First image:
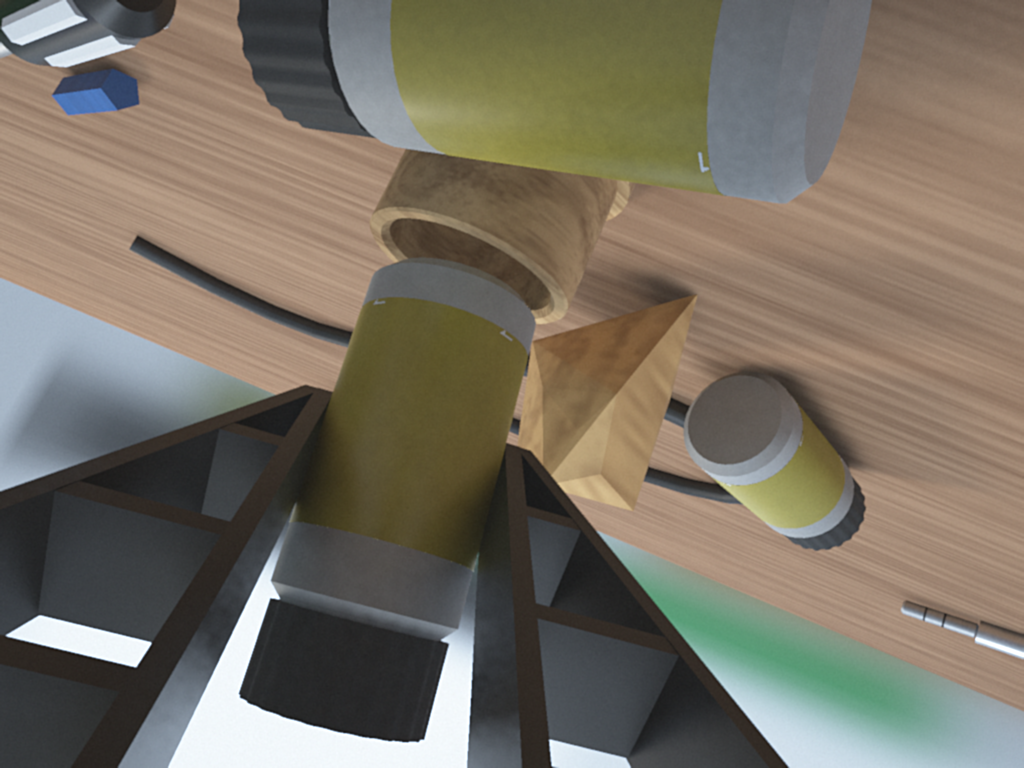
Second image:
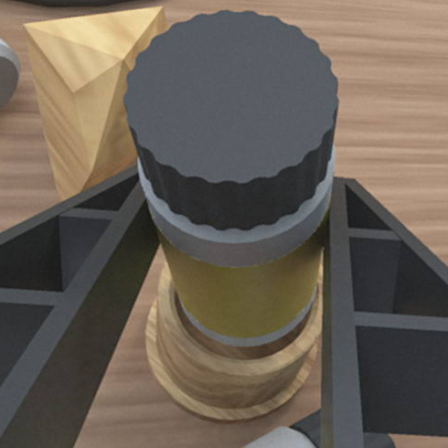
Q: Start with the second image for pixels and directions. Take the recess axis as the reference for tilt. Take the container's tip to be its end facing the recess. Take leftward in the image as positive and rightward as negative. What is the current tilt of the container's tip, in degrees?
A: -7°
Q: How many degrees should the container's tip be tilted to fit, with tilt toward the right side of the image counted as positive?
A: -7°
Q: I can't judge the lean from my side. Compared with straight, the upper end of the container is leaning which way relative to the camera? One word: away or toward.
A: toward
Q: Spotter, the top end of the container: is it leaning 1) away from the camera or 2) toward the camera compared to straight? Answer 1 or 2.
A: 2
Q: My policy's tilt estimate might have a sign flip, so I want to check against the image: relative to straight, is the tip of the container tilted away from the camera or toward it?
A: The tip is tilted away from the camera.
